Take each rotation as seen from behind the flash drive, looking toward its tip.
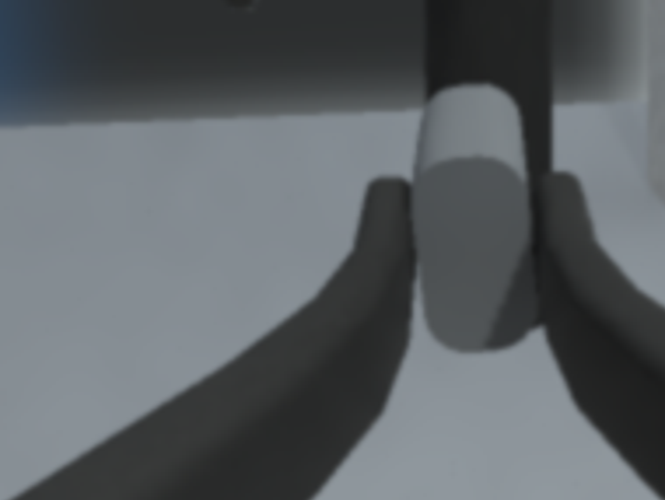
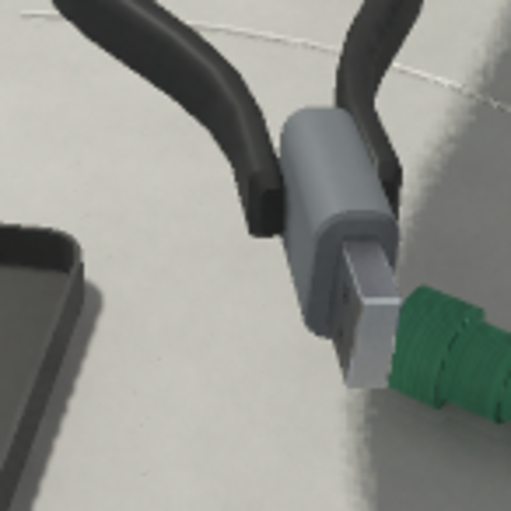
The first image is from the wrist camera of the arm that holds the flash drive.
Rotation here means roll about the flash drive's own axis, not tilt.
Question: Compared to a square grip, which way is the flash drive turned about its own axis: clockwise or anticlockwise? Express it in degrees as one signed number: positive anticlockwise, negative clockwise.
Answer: +4

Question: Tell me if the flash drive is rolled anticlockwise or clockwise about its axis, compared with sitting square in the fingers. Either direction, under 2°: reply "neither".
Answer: Anticlockwise
